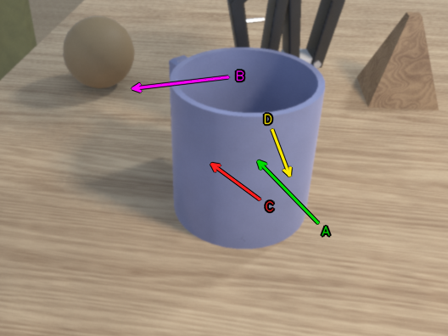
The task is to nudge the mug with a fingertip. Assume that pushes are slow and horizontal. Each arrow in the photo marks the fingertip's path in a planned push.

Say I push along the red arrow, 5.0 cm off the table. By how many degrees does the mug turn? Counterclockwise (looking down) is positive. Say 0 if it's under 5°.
-11
